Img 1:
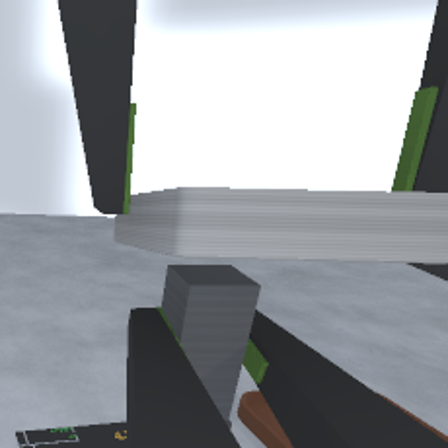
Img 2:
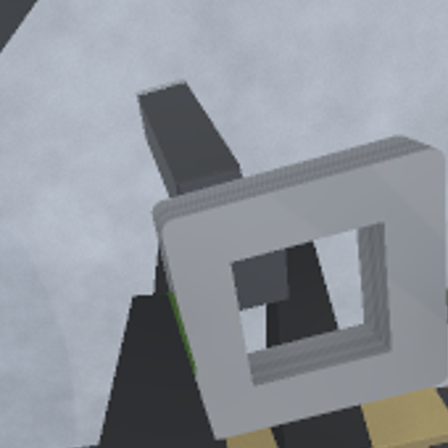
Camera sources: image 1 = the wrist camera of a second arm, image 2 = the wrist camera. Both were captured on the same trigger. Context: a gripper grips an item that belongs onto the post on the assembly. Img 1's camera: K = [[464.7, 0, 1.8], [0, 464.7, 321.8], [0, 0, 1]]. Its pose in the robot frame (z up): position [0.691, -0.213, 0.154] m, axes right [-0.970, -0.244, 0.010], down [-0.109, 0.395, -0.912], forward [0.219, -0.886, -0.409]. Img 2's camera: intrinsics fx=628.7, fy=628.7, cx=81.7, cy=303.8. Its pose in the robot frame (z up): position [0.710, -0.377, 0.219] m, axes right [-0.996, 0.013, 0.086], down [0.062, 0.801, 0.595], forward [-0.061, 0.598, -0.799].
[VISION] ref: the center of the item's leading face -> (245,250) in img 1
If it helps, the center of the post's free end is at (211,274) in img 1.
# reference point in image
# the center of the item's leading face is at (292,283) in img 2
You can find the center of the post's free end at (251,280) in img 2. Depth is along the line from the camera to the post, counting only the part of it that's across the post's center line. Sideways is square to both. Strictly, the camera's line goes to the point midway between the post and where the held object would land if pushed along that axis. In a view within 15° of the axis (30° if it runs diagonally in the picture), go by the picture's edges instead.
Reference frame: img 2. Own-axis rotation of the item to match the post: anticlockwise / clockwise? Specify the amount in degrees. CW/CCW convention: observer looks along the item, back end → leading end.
Clockwise, 0.1°

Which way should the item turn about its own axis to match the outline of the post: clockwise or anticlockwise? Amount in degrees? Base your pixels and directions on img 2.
Clockwise, 0.1°

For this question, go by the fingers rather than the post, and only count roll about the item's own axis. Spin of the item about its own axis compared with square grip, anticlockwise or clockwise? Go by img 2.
Anticlockwise

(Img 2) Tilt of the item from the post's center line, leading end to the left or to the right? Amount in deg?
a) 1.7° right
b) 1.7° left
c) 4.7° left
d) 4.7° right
c

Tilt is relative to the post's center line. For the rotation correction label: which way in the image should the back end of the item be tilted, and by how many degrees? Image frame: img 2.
Left, 4.7°

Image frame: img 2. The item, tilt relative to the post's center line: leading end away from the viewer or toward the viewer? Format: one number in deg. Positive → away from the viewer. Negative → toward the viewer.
10.3

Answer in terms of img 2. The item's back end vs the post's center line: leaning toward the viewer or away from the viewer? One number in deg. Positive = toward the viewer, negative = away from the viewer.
10.3

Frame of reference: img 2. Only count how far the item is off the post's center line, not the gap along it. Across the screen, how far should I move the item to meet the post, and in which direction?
6.0 mm to the left

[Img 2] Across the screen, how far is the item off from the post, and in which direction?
6.0 mm to the right
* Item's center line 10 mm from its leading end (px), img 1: (252,198)
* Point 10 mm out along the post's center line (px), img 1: (221,224)
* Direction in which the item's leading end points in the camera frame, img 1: [-0.02, 0.97, 0.23]
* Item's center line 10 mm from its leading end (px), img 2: (313,307)
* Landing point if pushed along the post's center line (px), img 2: (283,268)
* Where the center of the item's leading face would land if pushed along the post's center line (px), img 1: (240,273)
